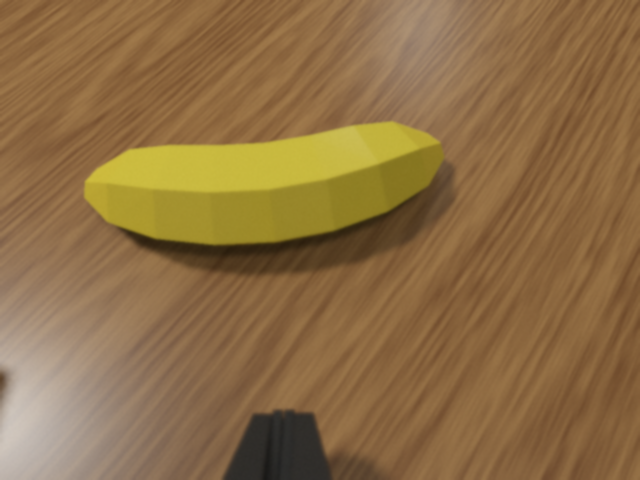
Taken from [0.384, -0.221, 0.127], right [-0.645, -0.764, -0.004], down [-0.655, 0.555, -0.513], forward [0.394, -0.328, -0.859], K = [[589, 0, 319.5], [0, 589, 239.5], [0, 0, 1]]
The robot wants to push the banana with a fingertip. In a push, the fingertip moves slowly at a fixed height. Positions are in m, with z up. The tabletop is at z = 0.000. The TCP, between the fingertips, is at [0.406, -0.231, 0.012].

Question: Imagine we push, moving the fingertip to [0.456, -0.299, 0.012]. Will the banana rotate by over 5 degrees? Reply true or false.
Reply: true
